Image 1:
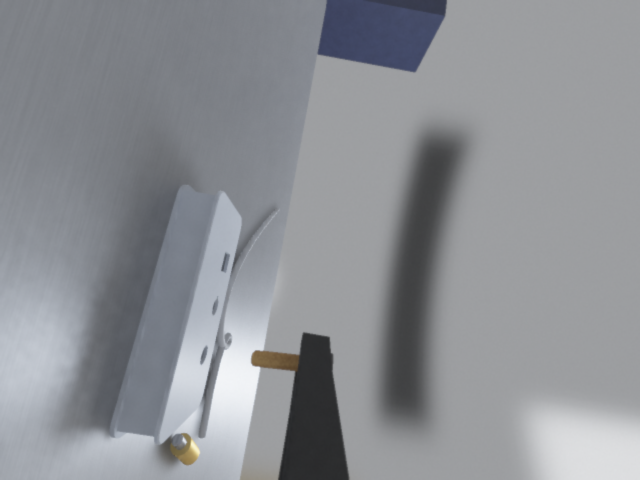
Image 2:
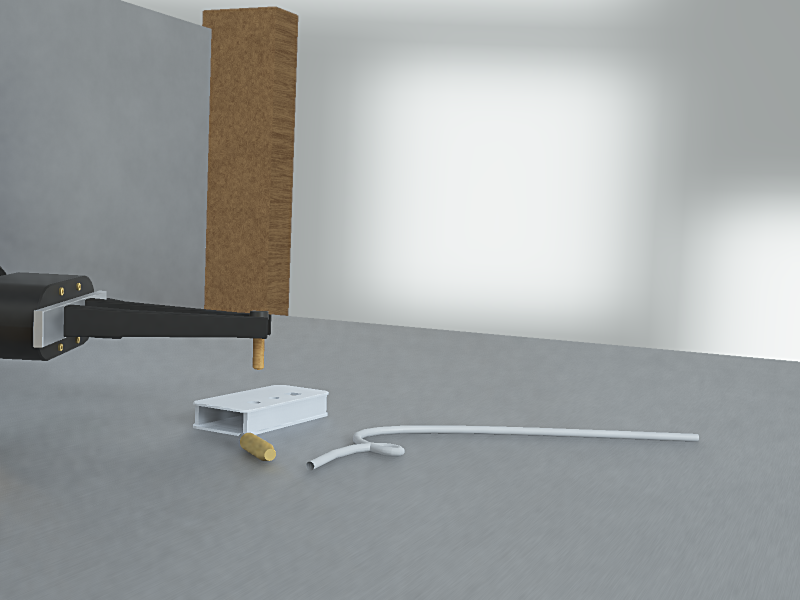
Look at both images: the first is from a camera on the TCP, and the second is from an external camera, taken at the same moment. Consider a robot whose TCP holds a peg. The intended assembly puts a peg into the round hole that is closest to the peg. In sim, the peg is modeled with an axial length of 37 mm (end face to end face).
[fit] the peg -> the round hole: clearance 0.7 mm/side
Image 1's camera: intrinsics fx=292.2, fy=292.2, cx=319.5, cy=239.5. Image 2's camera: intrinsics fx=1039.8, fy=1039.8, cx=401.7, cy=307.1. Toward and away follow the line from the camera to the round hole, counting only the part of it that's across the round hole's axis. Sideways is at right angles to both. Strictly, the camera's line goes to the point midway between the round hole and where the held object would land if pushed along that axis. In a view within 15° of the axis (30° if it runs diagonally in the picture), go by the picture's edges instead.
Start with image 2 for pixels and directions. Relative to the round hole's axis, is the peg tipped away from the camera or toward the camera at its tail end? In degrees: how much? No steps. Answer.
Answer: away, 4 deg
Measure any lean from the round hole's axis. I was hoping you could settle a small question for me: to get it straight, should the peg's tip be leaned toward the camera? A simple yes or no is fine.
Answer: No
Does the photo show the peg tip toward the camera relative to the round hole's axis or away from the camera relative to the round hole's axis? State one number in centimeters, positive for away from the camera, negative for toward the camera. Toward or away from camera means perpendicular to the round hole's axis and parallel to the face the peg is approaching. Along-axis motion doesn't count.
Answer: 0.0
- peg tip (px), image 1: (251, 357)
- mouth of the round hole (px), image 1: (204, 355)
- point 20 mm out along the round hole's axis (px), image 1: (247, 361)
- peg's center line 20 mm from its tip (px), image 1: (294, 362)
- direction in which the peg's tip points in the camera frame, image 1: [-0.99, -0.10, 0.02]
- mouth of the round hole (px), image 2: (253, 402)
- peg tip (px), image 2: (258, 369)
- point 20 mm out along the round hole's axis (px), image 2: (254, 371)
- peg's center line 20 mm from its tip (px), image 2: (258, 338)
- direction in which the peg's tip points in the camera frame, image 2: [-0.02, 1.00, 0.01]
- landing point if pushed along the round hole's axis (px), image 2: (257, 402)
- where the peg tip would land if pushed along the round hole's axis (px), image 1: (206, 350)
